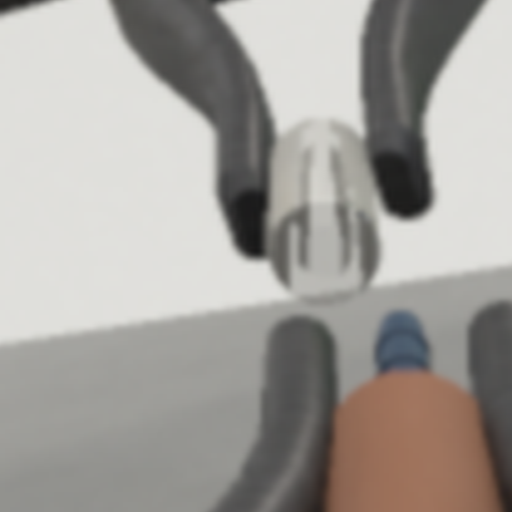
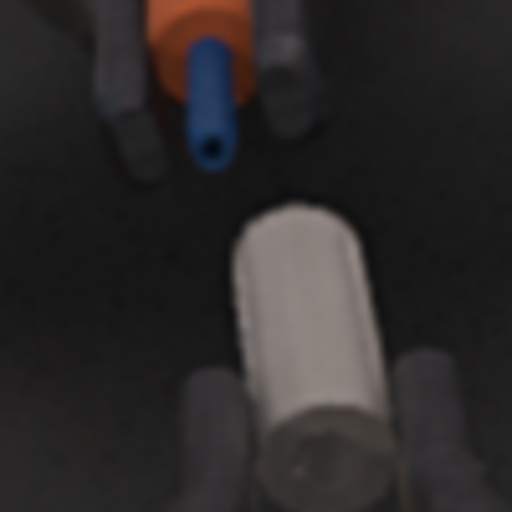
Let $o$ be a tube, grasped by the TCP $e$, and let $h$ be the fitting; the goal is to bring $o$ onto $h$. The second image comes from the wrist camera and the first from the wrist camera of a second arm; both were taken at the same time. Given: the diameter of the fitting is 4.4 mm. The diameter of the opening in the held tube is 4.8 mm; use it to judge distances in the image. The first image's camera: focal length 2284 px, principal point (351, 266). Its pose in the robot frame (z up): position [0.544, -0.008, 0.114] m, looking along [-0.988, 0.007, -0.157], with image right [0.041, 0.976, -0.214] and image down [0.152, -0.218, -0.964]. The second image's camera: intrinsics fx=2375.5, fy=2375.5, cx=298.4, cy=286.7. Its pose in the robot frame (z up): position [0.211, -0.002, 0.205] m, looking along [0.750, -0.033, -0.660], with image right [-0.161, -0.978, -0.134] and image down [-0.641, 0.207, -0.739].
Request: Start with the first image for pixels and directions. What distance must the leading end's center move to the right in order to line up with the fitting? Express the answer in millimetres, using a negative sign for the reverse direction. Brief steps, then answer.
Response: Leading end at (325, 252), fitting at (400, 329)
Gap along the axis ≈ 20.8 mm
Pushed straight on, it lands at (324, 350)
Its miss has a component of 77.2 px to the left
Scale that way ≈ 13.04 px/mm
Offset = 77.2 / 13.04 = 5.9 mm
=> 5.9

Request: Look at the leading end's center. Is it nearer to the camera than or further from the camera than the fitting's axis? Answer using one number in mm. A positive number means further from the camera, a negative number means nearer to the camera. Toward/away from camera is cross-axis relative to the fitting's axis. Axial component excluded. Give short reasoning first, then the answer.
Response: The first image: leading end at (325, 252), fitting at (400, 329)
The second image: leading end at (296, 260), fitting at (213, 150)
Let g be the gap along the axis, d the offset away from the first image's camera, and s the offset to the right in the first image
s ≈ -5.9 mm
In the first image it looks 7.0 mm out along the axis: 0.39 g - 0.92 d - 0.04 s = 7.0
In the second image it looks 8.8 mm out along the axis: 0.44 g + 0.85 d + 0.28 s = 8.8
Solving: g = 20.9 mm, d = 1.5 mm
=> 1.5

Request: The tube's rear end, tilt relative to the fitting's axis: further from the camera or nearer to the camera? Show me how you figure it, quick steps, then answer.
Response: Leading end at (325, 252)
20 mm back along its center line: (322, 186)
If it were straight, that would be at (325, 175)
The difference has a component of 10.5 px further from the camera
At about 10.09 px/mm, that's 10.5 / 10.09 = 1.0 mm
Its rear end leans asin(1.0 / 20) = 3° that way, so its leading end points nearer to the camera
=> further

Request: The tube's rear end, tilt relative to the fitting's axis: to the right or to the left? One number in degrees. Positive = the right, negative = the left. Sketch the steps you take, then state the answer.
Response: Leading end at (325, 252)
20 mm back along its center line: (322, 186)
If it were straight, that would be at (325, 175)
The difference has a component of 4.0 px to the left
At about 10.69 px/mm, that's 4.0 / 10.69 = 0.4 mm
Its rear end leans asin(0.4 / 20) = 1° that way, so its leading end points to the right
=> -1
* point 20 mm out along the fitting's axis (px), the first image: (394, 237)
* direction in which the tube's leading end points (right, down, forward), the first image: [0.02, 0.32, -0.95]
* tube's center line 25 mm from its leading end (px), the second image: (327, 446)
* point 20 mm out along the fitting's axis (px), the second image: (217, 262)
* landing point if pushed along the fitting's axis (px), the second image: (284, 143)
